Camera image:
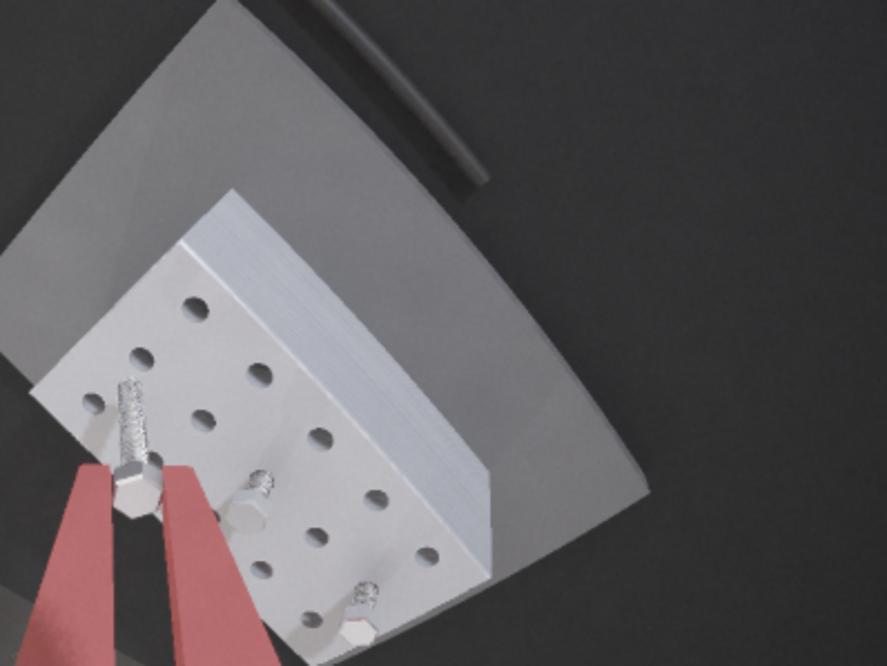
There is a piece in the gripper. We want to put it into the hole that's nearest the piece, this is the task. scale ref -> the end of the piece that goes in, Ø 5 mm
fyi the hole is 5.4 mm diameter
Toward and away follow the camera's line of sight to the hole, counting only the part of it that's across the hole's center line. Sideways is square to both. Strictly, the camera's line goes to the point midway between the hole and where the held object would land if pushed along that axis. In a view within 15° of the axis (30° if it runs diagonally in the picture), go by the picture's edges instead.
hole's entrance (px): (141, 359)
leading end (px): (129, 387)
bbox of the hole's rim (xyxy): [129, 347, 154, 371]
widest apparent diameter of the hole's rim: 27 px
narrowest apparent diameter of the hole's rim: 23 px
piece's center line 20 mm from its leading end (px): (133, 445)
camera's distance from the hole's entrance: 15.7 cm
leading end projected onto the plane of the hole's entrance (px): (143, 370)

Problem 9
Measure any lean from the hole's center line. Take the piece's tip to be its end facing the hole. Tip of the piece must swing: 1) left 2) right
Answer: 2

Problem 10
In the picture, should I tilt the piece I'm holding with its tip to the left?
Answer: No
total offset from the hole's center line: 2.4 mm
